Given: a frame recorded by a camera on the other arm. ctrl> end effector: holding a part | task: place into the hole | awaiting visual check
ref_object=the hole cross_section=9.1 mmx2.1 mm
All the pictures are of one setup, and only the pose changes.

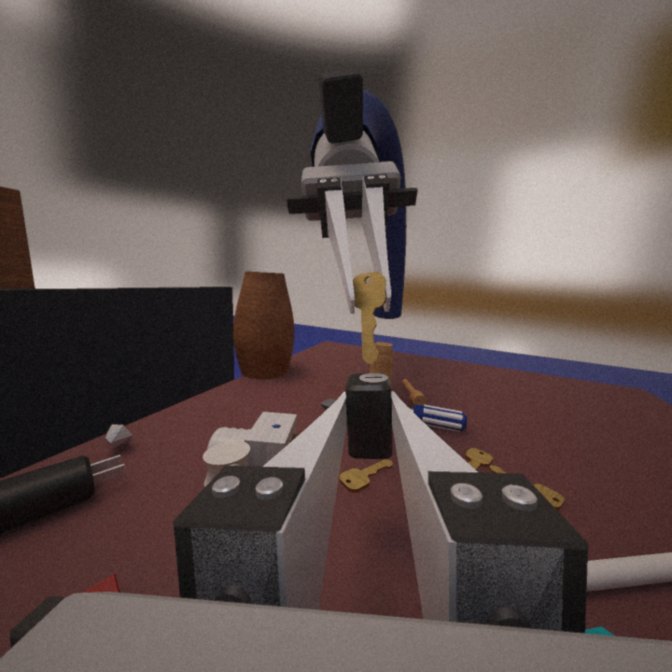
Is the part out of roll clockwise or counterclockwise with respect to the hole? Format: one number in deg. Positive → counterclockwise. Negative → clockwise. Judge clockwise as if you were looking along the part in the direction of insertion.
-20

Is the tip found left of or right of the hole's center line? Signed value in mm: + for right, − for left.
-1.0
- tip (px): x=371, y=364

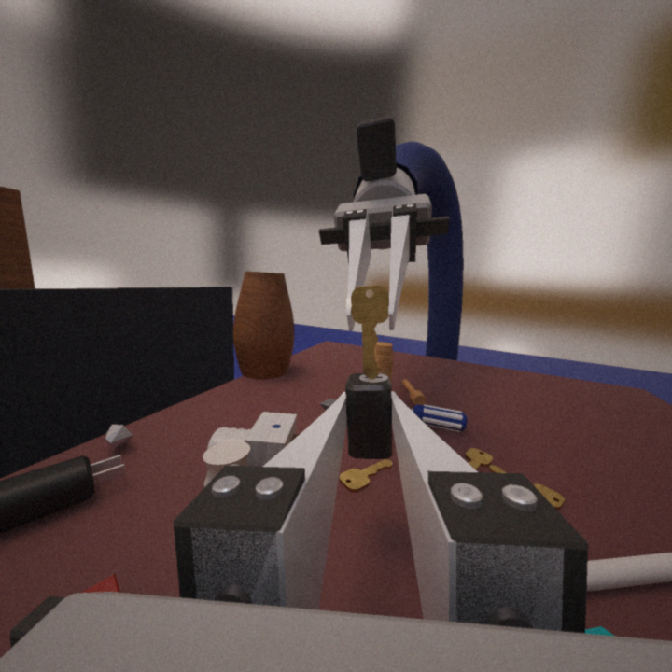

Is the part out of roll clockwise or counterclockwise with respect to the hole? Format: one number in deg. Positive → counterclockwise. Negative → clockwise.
+1

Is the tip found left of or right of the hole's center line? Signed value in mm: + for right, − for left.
-0.7
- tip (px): x=372, y=378

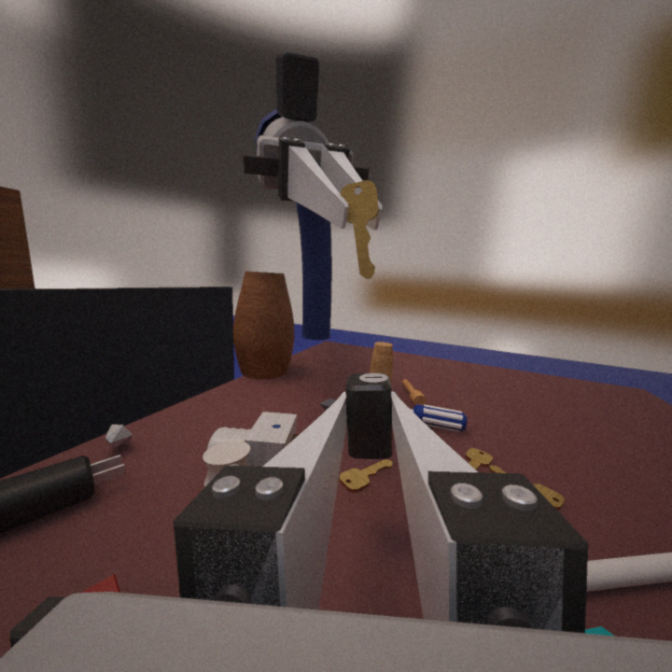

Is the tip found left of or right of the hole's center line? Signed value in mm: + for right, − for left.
-1.0
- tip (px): x=368, y=278

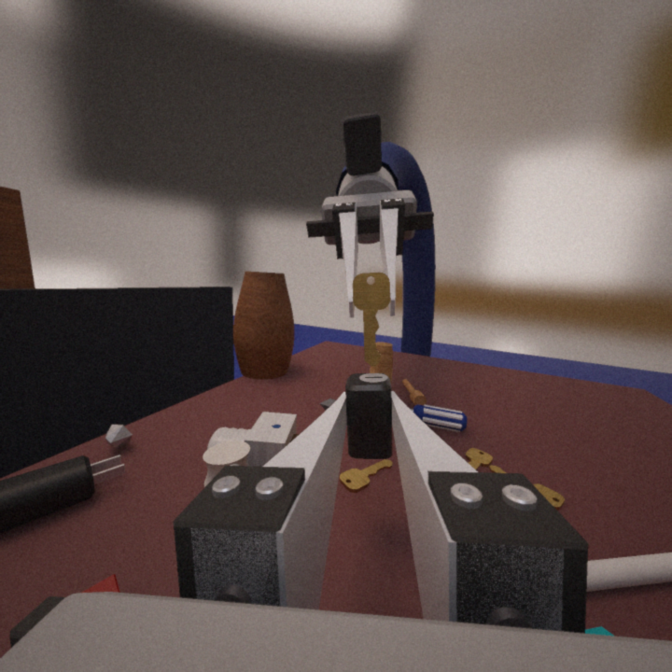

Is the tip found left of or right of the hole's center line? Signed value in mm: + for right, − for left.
0.0
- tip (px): x=373, y=365

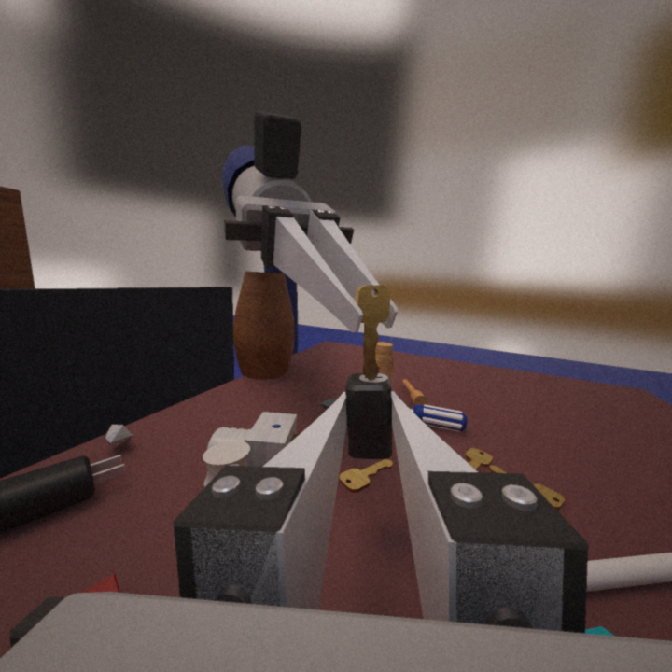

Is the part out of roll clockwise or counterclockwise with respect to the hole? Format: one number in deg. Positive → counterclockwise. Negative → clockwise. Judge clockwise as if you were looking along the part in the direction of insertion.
+33

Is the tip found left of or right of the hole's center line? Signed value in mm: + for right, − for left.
-1.1
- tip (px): x=371, y=379

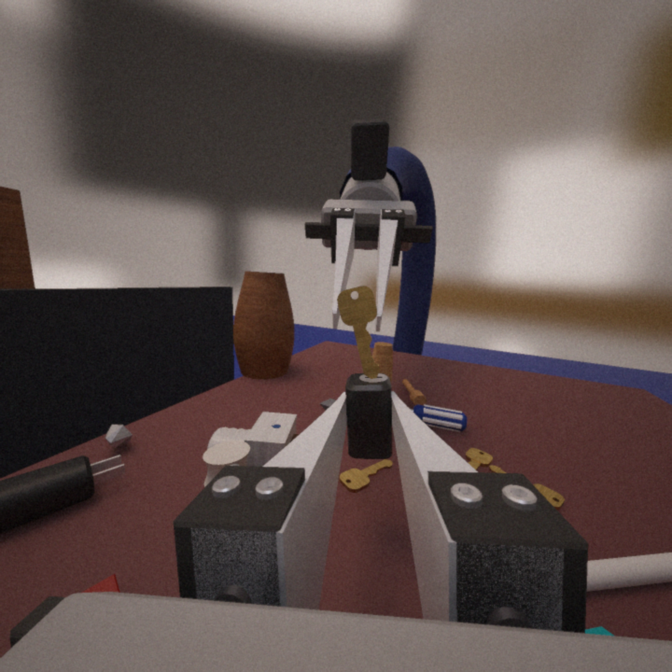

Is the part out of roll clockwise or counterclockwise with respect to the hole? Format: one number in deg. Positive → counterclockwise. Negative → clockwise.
0

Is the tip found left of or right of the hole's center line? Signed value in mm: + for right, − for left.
+0.1
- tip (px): x=373, y=378

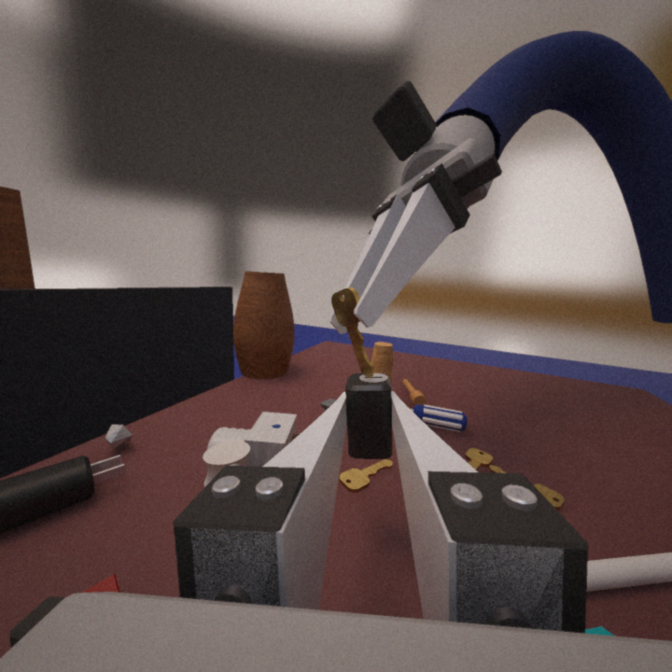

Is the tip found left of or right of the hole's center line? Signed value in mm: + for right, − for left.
-1.8
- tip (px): x=370, y=377

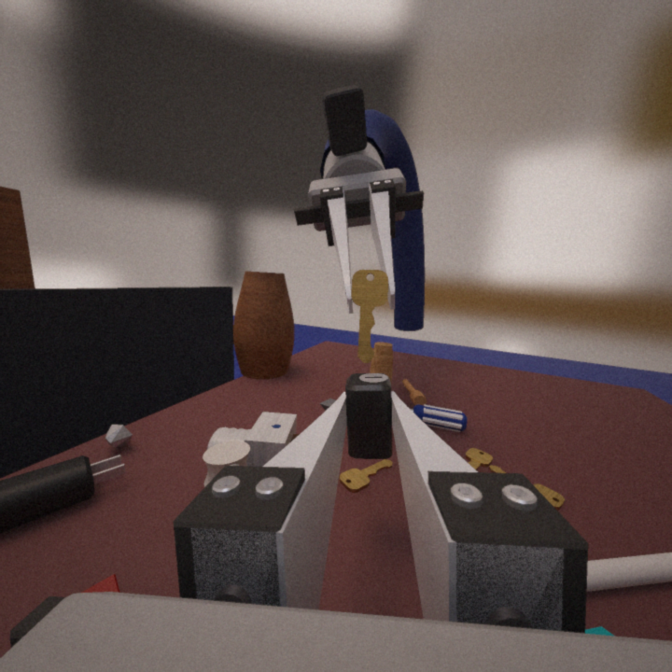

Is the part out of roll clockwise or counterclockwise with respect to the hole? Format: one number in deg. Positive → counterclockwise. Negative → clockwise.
+2

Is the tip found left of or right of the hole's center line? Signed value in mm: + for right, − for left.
-3.7
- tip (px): x=366, y=362
